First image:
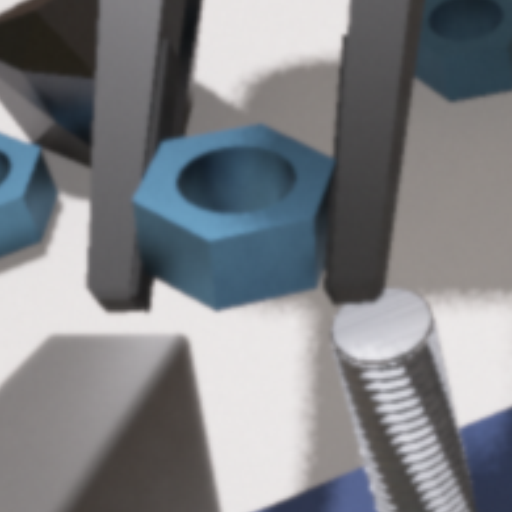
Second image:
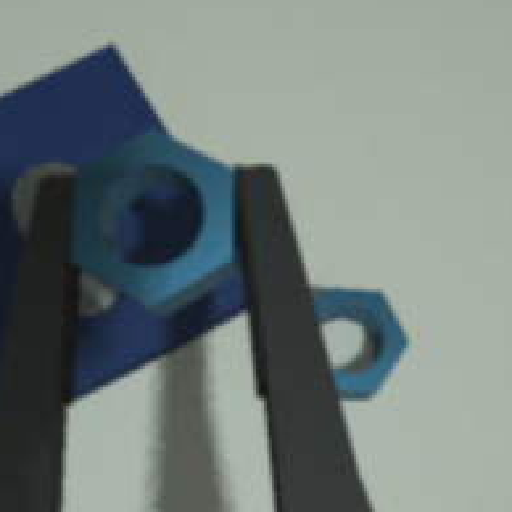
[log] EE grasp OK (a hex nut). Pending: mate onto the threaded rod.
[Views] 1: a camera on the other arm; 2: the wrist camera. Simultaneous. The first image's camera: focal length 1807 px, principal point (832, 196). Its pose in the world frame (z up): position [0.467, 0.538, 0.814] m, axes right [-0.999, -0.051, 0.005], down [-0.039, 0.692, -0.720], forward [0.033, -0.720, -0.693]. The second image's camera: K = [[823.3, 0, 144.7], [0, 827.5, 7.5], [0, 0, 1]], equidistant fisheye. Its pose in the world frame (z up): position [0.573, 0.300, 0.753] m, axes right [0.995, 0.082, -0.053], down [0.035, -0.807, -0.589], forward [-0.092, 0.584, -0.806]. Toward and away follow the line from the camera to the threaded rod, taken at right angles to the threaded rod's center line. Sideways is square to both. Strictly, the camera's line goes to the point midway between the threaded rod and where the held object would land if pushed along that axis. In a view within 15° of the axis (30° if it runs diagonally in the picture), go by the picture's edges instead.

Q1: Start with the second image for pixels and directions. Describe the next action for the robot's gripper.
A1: Swing the hex nut's top 9 deg right and 5 deg farther from the camera, pivoting on its bottom. Shift the hex nut 1.8 cm left and 1.5 cm farther from the camera. Then push it straight on.
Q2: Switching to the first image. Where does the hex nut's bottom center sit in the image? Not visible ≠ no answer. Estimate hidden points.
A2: (242, 251)
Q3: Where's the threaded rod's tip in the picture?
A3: (381, 323)
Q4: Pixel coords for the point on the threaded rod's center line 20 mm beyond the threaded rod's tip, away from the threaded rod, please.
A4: (358, 229)
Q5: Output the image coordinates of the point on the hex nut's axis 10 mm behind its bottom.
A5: (238, 198)
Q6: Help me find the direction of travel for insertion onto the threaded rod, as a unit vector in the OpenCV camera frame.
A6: [0.00, 0.72, 0.69]
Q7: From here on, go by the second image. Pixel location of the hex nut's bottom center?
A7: (164, 233)
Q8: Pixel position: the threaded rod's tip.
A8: (51, 198)
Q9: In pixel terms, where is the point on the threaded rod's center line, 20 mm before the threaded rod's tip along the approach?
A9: (33, 151)
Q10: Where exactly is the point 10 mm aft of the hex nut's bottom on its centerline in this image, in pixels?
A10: (155, 220)
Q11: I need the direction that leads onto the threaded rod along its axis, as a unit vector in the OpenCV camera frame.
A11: [0.05, 0.59, 0.81]
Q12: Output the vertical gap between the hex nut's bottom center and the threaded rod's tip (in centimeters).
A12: 0.6 cm
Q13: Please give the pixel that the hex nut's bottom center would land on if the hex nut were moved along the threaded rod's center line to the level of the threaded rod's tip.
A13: (165, 245)
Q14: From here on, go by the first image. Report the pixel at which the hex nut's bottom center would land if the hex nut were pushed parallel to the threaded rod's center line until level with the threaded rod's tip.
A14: (251, 279)
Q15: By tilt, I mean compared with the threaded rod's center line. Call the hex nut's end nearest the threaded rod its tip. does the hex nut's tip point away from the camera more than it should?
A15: no
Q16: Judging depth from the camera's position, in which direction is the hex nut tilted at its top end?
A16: Away from the camera's position
